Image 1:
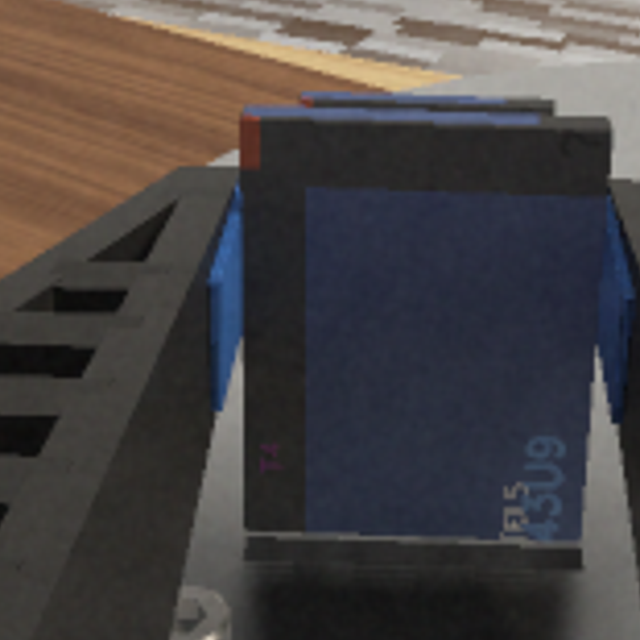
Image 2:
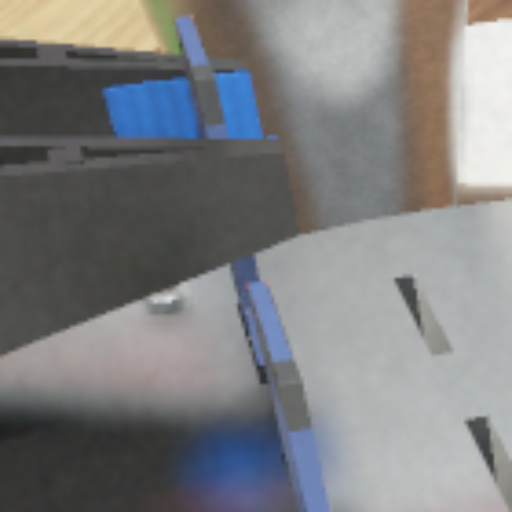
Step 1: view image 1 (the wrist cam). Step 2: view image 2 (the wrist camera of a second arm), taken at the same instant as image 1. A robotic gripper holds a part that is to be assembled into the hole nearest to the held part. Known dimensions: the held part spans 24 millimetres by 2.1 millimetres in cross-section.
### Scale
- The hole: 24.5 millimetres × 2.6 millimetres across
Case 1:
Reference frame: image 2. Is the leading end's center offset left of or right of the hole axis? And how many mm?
0.0 mm

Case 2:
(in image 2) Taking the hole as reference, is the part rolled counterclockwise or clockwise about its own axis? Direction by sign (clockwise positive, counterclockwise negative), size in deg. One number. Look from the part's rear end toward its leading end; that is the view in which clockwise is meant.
0

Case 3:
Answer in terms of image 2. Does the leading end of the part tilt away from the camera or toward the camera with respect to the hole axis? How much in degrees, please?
0°
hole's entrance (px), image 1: (413, 553)
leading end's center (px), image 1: (412, 529)
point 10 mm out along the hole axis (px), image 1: (417, 435)
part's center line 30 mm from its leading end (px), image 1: (425, 144)
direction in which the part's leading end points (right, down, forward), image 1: [-0.03, 0.94, 0.33]
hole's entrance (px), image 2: (258, 340)
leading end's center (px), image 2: (255, 323)
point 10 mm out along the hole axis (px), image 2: (240, 260)
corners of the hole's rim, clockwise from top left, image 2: (235, 303), (257, 299), (284, 381), (260, 385)
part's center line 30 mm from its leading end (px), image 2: (197, 64)
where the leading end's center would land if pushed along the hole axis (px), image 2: (259, 340)
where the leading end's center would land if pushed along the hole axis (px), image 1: (412, 553)

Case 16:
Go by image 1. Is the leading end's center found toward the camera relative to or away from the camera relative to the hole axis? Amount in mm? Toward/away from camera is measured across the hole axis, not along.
0.0 mm

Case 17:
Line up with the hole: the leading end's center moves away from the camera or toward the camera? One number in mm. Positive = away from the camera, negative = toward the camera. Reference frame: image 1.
0.0

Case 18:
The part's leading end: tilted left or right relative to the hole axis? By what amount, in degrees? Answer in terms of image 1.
0°
